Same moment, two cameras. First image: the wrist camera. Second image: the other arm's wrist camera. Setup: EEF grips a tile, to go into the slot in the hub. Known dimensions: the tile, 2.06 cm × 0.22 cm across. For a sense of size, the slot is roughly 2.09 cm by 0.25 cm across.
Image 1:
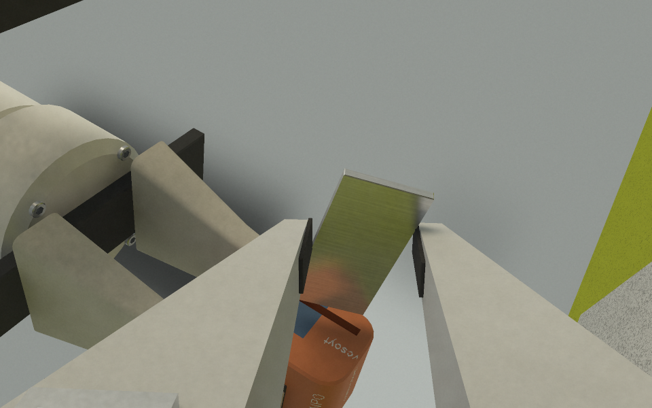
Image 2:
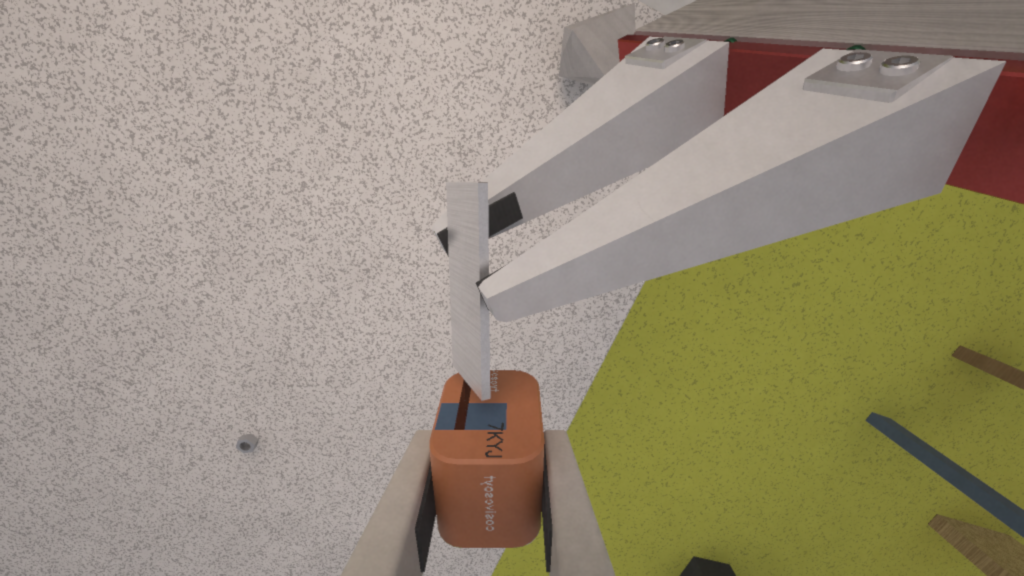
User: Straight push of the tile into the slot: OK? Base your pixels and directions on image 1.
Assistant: Not yet. Swing the tile's rear end 7° left and 3° away from the camera, pivoting on its leading end. Turn it 27° clockwise, as seen from its rear end. Move the tile 0.7 mm right and 1.6 mm away from the camera. Then slide it straight in.
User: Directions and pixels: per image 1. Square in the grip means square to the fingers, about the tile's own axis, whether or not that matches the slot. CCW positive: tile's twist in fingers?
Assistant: -2°
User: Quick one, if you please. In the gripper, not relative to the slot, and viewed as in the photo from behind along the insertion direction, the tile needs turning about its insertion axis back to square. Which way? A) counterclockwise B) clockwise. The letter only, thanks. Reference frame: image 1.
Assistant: A
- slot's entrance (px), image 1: [326, 313]
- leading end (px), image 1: [326, 303]
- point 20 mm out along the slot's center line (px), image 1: [339, 267]
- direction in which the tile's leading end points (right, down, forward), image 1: [-0.28, 0.64, 0.71]
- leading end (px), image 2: [469, 381]
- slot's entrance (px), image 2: [464, 401]
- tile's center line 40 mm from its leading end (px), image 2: [466, 221]
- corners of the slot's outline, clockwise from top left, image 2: [464, 377], [473, 377], [464, 429], [453, 429]
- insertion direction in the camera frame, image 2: [0.00, 0.93, 0.38]
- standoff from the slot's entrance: 6.3 mm
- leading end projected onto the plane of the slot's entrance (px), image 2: [470, 401]
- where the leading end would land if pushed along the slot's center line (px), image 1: [323, 317]
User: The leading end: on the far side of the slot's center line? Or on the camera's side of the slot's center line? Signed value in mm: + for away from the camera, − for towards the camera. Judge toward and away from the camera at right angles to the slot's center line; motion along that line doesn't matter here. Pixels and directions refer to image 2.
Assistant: -0.4
